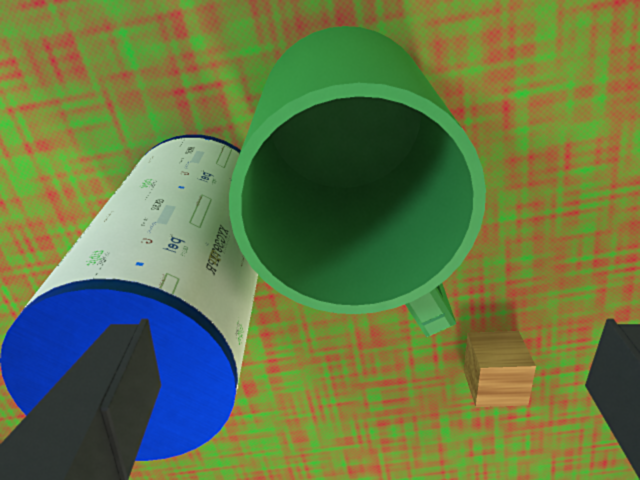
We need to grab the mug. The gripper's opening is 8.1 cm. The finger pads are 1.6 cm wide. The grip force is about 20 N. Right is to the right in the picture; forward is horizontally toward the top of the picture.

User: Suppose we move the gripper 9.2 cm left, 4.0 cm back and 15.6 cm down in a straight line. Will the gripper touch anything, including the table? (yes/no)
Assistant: yes
